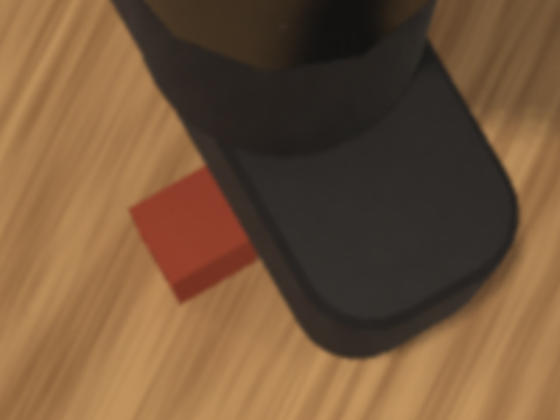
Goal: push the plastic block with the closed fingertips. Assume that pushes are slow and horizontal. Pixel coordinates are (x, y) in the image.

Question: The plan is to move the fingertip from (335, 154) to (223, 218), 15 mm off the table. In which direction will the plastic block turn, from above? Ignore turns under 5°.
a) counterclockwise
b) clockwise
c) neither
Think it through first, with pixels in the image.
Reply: In the image, it goes mostly left.
The center of mass is at (195, 236).
The push's line passes through the center of mass.
Pushing left, through the center of mass, slides it with almost no turn.
Answer: c
